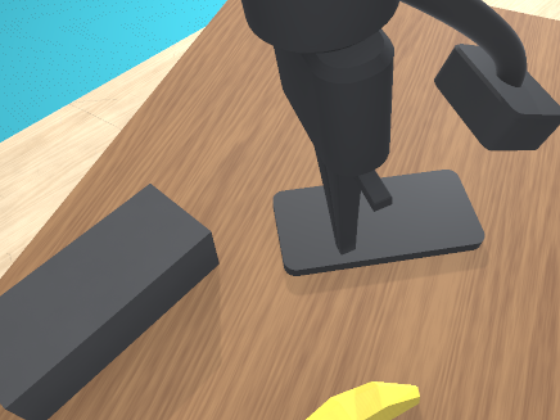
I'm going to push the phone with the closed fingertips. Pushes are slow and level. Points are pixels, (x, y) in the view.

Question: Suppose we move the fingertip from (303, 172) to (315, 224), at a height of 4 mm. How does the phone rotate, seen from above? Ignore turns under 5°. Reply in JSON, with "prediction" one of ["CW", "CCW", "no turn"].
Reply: {"prediction": "CCW"}

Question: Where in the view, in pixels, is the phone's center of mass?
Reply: (375, 219)

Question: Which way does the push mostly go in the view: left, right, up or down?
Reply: down
